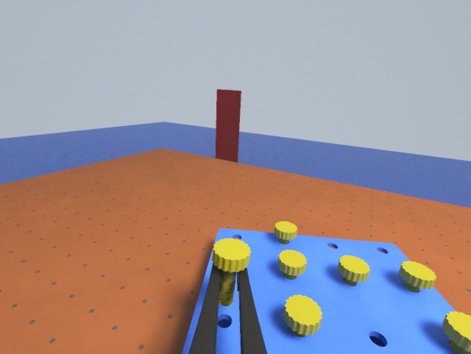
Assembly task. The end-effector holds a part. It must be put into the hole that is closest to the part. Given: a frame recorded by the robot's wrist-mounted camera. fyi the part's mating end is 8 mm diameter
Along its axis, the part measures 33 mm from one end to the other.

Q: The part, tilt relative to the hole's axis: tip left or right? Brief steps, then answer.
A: Tip at (225, 301)
30 mm back along its center line: (231, 254)
If it were straight, that would be at (227, 255)
The difference has a component of 3.8 px right
At about 1.97 px/mm, that's 3.8 / 1.97 = 1.9 mm
Its tail end leans asin(1.9 / 30) = 4° that way, so its tip points left
=> Left
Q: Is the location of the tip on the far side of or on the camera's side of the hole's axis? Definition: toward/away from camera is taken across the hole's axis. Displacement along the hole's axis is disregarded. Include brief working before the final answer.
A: Tip at (225, 301), hole at (224, 320)
Gap along the axis ≈ 12.9 mm
Pushed straight in, it lands at (224, 318)
Its miss has a component of 2.1 px away from the camera
Scale that way ≈ 1.59 px/mm
Offset = 2.1 / 1.59 = 1.3 mm
=> Far side
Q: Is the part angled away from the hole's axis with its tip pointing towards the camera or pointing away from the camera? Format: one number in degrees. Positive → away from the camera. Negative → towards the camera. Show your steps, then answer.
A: If it were straight, the part would be seen about 43° from end-on
It's seen about 45° from end-on
Its tail end leans 45 - 43 = 2° away from the camera, so its tip points towards the camera
=> -2
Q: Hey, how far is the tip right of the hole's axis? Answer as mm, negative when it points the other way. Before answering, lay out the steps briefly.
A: Tip at (225, 301), hole at (224, 320)
Gap along the axis ≈ 12.9 mm
Pushed straight in, it lands at (224, 318)
Its miss has a component of 0.3 px right
Scale that way ≈ 1.78 px/mm
Offset = 0.3 / 1.78 = 0.2 mm
=> 0.2
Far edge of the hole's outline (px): (224, 314)
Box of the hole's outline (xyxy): [216, 314, 232, 328]
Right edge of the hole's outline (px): (232, 321)
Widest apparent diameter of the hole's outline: 15 px
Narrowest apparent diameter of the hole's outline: 14 px
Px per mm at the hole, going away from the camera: 1.6
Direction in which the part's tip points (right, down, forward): [-0.11, 0.95, 0.30]
